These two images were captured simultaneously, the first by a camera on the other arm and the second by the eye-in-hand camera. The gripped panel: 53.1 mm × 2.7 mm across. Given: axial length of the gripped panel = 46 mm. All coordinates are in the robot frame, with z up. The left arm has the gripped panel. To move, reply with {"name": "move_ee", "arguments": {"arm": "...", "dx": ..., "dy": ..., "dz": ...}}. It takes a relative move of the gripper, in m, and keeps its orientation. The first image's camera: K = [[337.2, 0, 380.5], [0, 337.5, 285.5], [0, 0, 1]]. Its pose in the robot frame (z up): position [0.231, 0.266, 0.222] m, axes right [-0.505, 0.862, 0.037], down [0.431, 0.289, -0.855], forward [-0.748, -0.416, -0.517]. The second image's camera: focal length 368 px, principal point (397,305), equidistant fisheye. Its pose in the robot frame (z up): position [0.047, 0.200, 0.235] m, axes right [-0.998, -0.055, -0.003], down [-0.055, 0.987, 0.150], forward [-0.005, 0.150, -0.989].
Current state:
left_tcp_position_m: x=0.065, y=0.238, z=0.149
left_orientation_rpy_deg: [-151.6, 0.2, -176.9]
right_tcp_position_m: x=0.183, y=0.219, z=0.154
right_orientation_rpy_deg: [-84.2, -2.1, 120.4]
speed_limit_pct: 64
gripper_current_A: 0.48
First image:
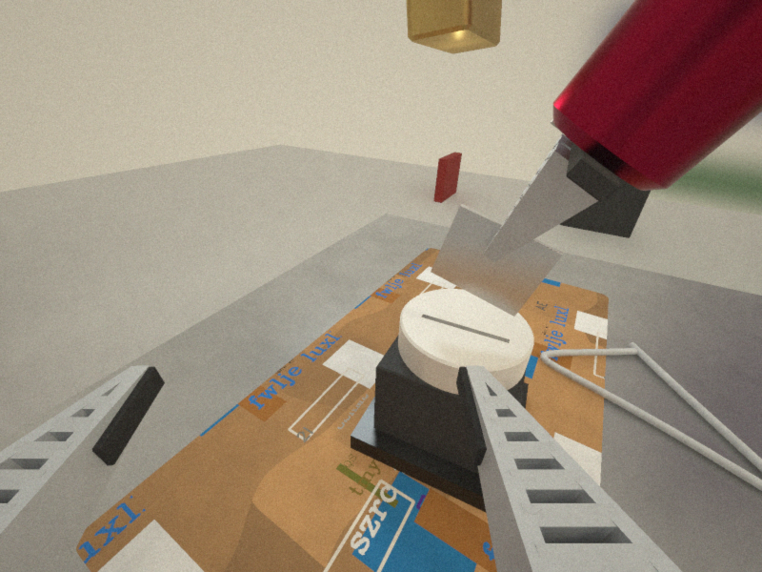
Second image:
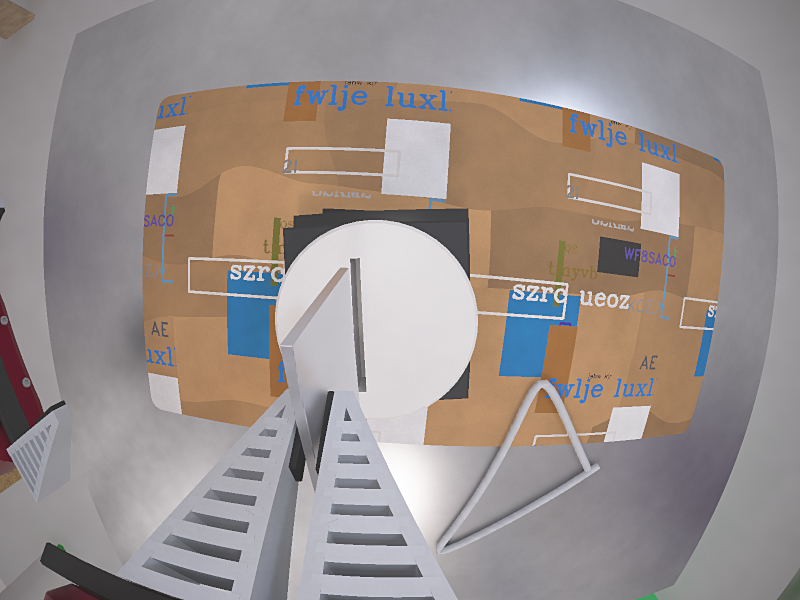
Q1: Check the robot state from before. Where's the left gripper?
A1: x=0.065, y=0.238, z=0.149
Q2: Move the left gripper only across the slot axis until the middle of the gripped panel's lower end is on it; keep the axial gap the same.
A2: {"name": "move_ee", "arguments": {"arm": "left", "dx": 0.000, "dy": 0.000, "dz": 0.000}}
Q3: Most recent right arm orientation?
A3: [-84.2, -2.1, 120.4]
